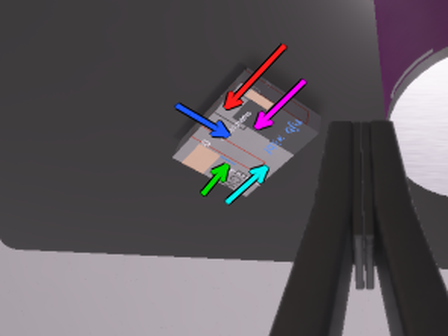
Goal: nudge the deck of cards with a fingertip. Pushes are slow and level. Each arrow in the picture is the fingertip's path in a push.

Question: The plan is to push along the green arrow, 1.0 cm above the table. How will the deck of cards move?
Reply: It slides along with almost no turn.
